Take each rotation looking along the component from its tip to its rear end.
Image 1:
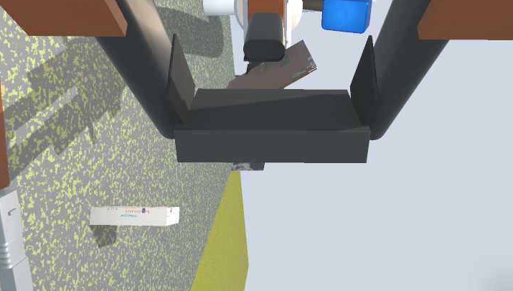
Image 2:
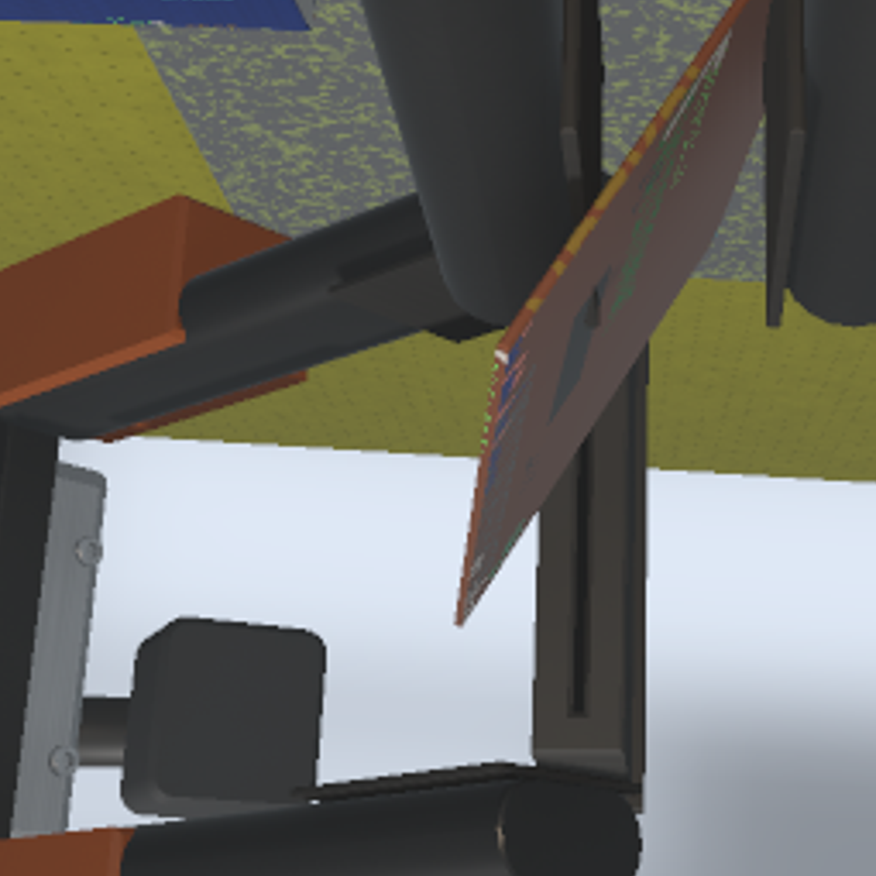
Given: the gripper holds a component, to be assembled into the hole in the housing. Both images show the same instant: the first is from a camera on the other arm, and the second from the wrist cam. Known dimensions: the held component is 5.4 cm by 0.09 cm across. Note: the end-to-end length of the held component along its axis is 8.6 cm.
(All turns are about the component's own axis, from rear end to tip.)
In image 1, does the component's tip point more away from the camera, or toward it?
Toward
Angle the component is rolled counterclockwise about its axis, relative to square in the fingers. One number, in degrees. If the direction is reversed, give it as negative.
30
